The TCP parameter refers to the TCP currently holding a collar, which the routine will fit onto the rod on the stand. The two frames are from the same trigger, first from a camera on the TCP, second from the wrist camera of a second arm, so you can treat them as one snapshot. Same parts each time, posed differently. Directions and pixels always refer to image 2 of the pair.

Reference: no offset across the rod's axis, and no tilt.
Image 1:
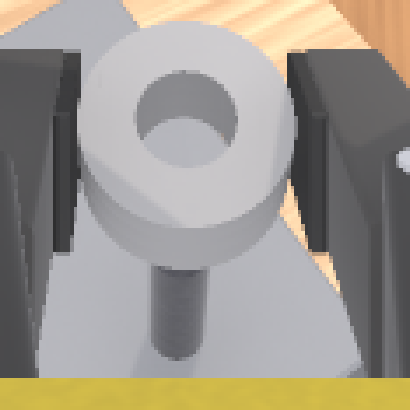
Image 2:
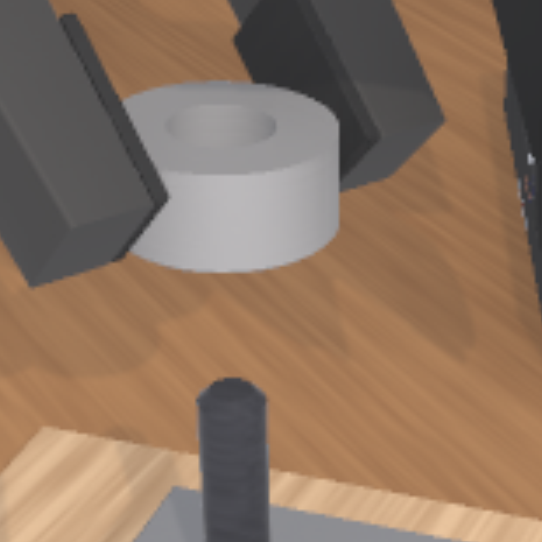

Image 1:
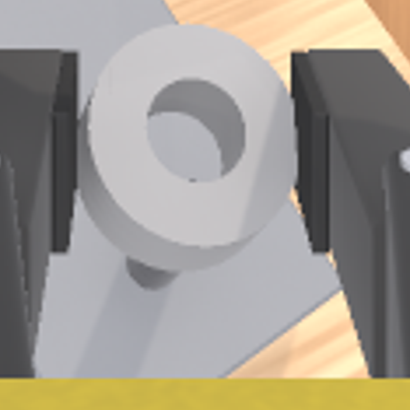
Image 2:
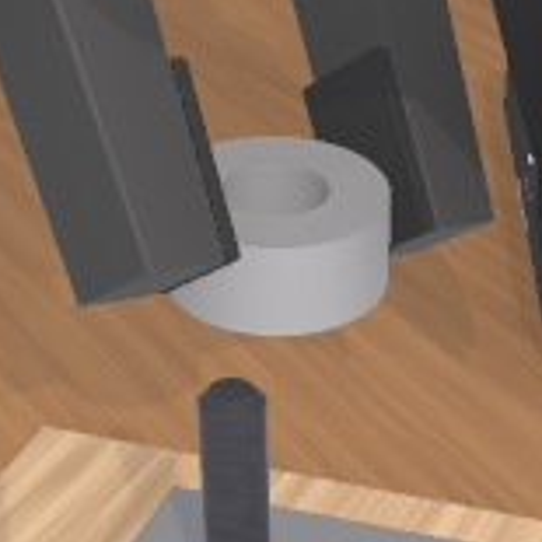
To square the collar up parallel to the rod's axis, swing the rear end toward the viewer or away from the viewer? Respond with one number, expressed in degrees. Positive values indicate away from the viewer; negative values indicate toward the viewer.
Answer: 4
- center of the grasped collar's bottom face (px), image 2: (277, 276)
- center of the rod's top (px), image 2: (231, 389)

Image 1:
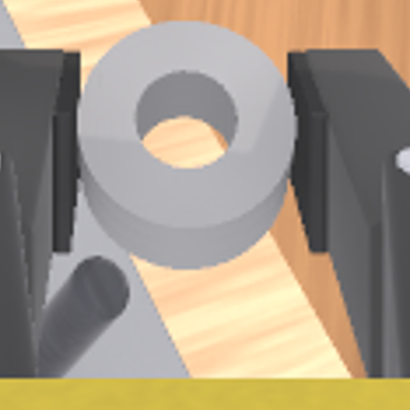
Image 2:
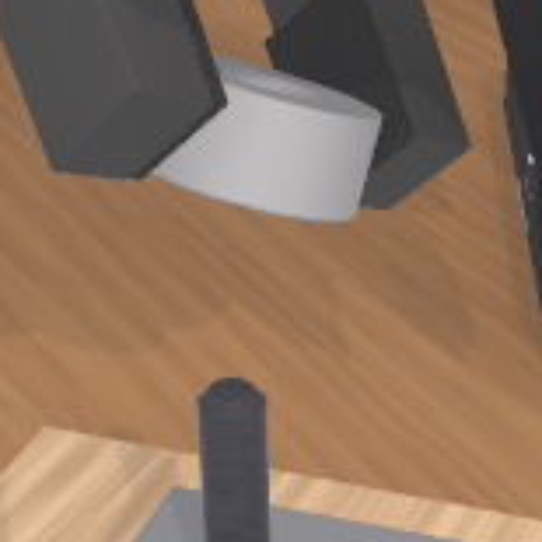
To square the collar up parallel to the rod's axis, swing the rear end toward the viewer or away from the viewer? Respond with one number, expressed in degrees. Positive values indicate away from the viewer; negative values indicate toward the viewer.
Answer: -14
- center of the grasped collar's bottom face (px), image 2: (241, 184)
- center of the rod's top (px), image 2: (231, 389)

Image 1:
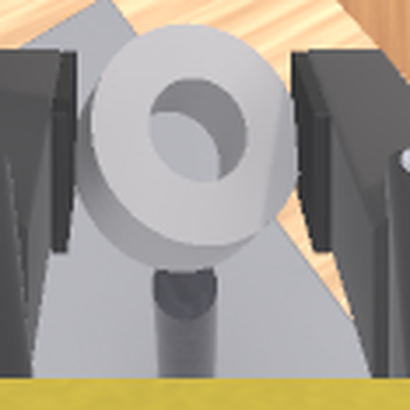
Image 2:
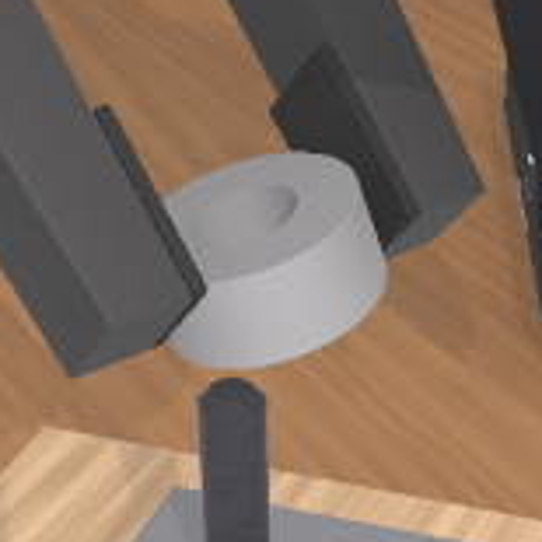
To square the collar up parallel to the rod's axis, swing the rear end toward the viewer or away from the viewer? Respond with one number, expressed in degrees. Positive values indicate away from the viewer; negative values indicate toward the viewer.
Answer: 3
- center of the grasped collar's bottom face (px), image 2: (278, 301)
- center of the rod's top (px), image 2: (231, 389)
